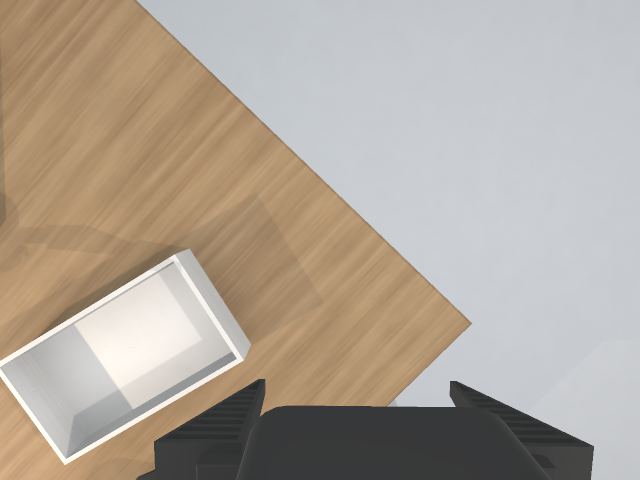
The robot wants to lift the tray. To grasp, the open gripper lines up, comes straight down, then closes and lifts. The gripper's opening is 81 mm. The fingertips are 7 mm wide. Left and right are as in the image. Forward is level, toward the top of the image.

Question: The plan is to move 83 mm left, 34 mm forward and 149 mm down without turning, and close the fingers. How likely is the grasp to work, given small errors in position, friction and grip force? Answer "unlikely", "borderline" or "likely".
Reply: unlikely

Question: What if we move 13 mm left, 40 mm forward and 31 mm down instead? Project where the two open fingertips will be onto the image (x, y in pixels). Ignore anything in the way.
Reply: (246, 281) and (406, 283)

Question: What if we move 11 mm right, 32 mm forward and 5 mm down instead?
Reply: (291, 312) and (474, 314)

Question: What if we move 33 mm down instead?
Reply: (274, 355) and (429, 357)

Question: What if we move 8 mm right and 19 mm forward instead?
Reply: (282, 343) and (469, 345)
